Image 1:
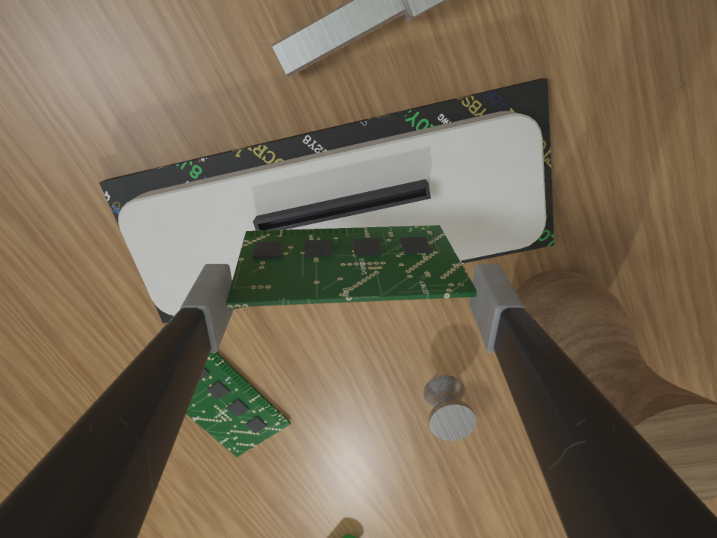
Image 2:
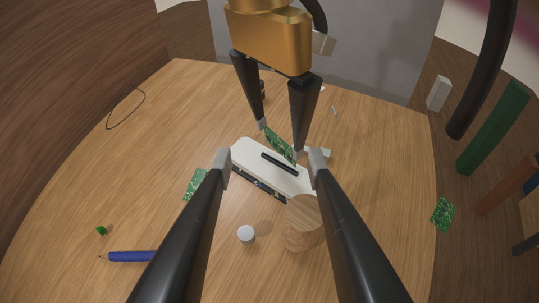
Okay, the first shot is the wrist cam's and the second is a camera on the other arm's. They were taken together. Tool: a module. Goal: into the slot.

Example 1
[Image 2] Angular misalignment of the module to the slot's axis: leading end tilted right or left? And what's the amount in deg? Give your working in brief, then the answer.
Leading end at [280, 153]
30 mm back along its center line: [279, 141]
If it were straight, that would be at [280, 138]
The difference has a component of 0.8 px left
At about 0.78 px/mm, that's 0.8 / 0.78 = 1.0 mm
Its rear end leans asin(1.0 / 30) = 2° that way, so its leading end points right
So: right, 2 degrees

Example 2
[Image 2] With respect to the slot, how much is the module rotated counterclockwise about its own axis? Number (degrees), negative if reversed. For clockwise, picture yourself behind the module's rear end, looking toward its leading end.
-12

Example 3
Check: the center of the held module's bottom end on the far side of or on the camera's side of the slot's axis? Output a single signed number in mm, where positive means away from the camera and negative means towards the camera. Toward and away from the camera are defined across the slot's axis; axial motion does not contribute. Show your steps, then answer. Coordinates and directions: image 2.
Image 2: leading end at [280, 153], slot at [279, 162]
Image 1: leading end at [344, 229], slot at [340, 210]
Let g be the gap along the axis, d the offset away from image 2's camera, and s the offset to the right in image 2
s ≈ 1.3 mm
In image 2 it looks 12.8 mm out along the axis: 0.6 g + 0.8 d = 12.8
In image 1 it looks 6.0 mm out along the axis: 0.28 g - 0.6 d - 0.75 s = 6.0
Solving: g = 22.7 mm, d = -1.0 mm
So: -1.0

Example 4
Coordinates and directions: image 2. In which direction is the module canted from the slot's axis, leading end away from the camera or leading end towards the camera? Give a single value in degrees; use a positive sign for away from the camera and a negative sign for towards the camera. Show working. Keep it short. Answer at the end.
Leading end at [280, 153]
30 mm back along its center line: [279, 141]
If it were straight, that would be at [280, 138]
The difference has a component of 2.5 px towards the camera
At about 0.58 px/mm, that's 2.5 / 0.58 = 4.3 mm
Its rear end leans asin(4.3 / 30) = 8° that way, so its leading end points away from the camera
So: +8
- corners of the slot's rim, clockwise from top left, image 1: [257, 224], [425, 188], [426, 195], [259, 231]
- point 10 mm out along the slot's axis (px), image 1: [340, 218]
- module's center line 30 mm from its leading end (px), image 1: [351, 281]
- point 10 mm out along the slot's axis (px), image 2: [279, 158]
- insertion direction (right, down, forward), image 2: [0.03, 0.64, 0.77]
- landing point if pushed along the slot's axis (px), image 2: [280, 163]
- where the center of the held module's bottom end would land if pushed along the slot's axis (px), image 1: [345, 209]
